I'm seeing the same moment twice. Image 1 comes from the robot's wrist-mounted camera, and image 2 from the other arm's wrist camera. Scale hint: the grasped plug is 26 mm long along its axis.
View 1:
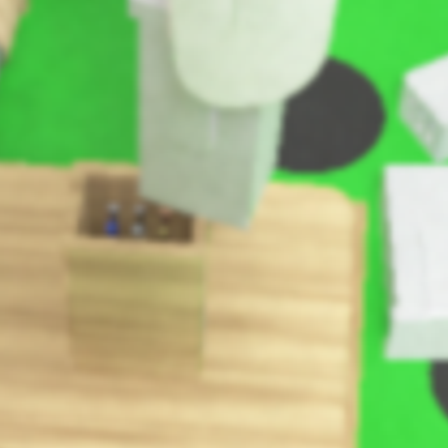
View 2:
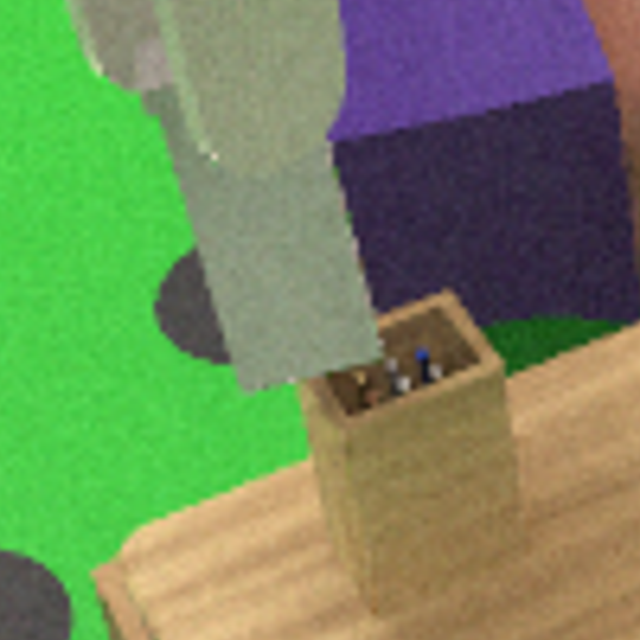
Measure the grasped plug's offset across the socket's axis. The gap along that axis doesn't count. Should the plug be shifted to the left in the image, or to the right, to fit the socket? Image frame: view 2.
It should be shifted to the right.
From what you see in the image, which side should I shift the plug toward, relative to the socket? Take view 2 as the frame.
The right
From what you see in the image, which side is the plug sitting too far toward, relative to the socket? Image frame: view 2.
The left
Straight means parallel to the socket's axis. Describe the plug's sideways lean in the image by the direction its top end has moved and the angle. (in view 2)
Left, 4°
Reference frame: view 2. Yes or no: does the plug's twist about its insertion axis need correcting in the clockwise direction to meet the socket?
No
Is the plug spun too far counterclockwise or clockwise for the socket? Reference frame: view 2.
Clockwise
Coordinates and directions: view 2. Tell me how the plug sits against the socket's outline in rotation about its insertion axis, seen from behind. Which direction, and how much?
Clockwise, 15 degrees
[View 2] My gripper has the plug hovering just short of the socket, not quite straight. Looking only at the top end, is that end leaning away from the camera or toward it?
Away from the camera.
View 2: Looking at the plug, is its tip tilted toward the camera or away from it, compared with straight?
toward
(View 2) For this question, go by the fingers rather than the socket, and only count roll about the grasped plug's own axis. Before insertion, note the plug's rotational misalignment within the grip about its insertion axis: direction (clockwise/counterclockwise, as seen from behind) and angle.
Clockwise, 29°
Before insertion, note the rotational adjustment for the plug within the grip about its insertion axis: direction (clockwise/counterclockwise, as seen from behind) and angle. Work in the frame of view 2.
Counterclockwise, 29°
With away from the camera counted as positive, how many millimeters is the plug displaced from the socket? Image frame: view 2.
-2 mm
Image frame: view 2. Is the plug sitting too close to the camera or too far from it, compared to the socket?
Too close
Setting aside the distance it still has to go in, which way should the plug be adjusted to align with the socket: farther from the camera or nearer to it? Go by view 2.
Farther
